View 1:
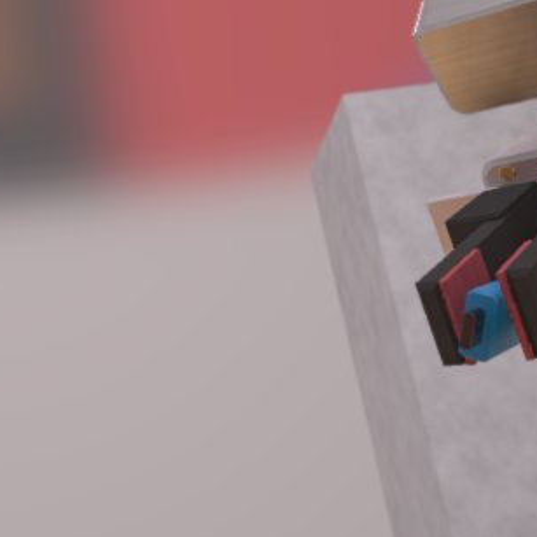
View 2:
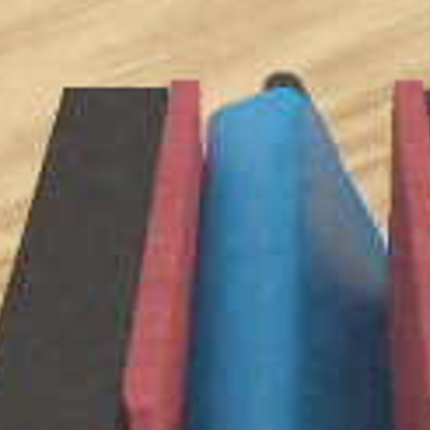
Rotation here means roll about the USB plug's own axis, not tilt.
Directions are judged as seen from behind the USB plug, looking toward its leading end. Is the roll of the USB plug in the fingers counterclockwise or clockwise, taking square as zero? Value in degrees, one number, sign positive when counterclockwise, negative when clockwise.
24.3
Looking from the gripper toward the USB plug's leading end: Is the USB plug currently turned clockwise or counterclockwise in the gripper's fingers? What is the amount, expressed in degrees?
24.3 degrees counterclockwise
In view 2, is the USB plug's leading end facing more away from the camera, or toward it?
away
